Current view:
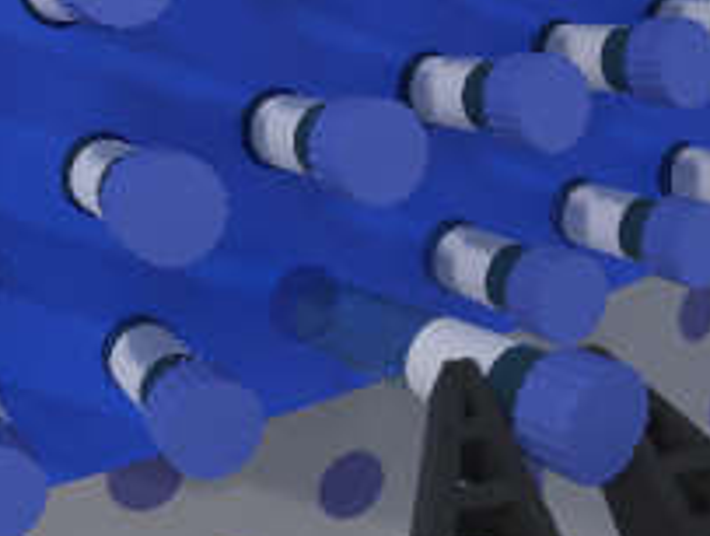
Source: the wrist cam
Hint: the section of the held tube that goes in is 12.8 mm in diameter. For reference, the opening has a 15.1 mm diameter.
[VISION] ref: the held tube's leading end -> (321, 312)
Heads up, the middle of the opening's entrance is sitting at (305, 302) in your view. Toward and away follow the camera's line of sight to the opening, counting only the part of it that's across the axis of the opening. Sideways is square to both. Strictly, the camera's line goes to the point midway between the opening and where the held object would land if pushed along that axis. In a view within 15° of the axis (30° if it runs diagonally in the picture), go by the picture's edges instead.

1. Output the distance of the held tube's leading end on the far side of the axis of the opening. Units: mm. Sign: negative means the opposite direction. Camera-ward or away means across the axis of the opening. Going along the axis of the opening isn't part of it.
-2.2

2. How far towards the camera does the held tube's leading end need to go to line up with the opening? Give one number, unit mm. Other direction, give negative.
-2.2

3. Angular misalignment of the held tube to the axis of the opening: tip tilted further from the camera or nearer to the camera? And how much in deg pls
4° nearer

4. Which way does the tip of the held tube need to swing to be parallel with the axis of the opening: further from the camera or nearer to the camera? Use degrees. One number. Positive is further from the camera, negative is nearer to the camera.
4

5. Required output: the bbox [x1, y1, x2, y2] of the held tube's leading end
[294, 280, 348, 343]

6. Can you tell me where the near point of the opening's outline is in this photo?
(275, 285)

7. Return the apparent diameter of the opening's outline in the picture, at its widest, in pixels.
79

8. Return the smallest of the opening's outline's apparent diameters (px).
67

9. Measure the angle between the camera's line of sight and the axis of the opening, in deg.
30

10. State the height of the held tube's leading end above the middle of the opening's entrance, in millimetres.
10.8

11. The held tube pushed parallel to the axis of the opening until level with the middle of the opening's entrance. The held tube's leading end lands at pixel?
(296, 298)

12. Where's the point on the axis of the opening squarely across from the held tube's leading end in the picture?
(331, 317)

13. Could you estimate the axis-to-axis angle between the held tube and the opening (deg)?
6
